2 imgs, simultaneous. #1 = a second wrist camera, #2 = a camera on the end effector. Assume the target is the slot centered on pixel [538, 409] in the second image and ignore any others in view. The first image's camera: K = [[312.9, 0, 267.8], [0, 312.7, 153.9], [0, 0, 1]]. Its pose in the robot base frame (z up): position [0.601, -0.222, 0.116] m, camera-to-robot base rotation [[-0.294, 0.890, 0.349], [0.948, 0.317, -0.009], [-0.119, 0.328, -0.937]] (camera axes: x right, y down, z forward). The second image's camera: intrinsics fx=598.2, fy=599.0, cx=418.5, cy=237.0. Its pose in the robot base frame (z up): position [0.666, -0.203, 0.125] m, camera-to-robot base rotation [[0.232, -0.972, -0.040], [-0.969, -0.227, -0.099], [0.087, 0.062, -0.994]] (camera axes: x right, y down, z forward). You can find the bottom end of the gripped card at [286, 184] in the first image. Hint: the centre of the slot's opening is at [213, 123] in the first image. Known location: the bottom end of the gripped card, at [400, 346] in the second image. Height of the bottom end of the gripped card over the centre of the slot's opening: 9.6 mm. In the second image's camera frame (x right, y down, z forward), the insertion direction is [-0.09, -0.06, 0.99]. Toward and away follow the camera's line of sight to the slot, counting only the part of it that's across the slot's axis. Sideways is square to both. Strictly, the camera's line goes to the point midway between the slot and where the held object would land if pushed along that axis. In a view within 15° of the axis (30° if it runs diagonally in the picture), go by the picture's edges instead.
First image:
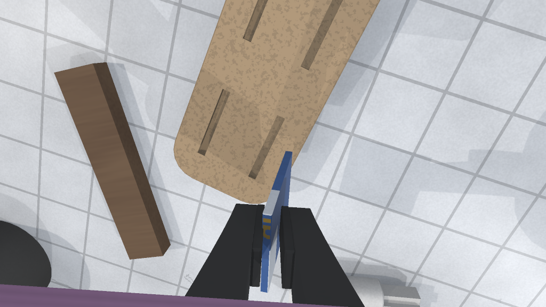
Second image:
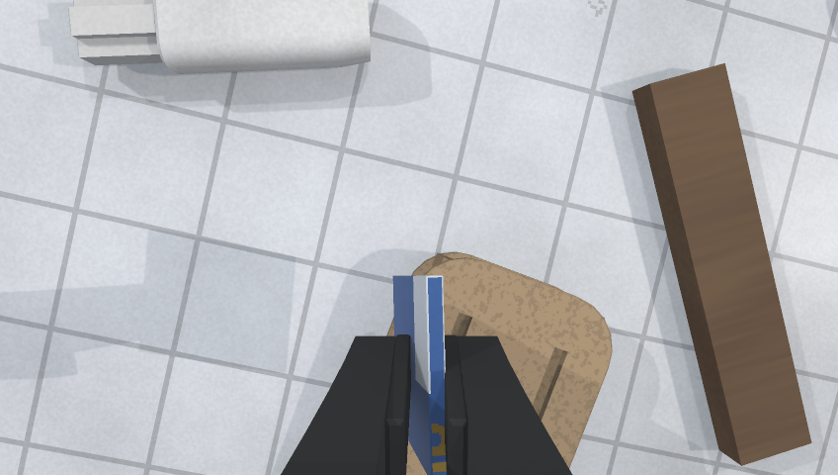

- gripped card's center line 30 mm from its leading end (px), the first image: [267, 250]
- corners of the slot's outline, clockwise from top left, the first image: [222, 88], [230, 92], [204, 155], [197, 152]
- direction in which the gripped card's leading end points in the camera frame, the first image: [0.21, -0.43, 0.88]
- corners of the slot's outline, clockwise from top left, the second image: [554, 347], [567, 351], [521, 470], [508, 466]
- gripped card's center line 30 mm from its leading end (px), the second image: [434, 374]
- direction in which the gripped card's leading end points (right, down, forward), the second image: [-0.17, 0.06, 0.98]
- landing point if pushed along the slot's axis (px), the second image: [397, 333]
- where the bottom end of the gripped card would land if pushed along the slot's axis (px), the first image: [288, 173]
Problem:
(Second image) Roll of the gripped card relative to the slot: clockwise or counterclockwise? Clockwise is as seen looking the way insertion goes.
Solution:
counterclockwise
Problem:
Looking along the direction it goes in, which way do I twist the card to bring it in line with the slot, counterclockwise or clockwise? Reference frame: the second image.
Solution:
Twist it 21° clockwise.
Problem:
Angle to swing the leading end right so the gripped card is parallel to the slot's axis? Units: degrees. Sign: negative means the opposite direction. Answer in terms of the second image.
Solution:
8
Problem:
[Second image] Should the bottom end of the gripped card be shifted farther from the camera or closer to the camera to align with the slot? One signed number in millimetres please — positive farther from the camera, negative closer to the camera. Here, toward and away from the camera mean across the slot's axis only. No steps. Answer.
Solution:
27
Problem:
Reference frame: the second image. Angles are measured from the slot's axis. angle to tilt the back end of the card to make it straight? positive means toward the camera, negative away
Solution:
-4°
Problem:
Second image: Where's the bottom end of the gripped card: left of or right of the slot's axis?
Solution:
left
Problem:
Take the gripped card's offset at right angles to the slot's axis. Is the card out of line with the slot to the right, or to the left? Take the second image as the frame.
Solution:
left
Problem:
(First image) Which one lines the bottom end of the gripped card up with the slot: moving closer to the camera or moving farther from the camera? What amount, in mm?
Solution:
closer, 3 mm
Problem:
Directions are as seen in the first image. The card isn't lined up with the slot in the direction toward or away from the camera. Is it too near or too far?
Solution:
Too far
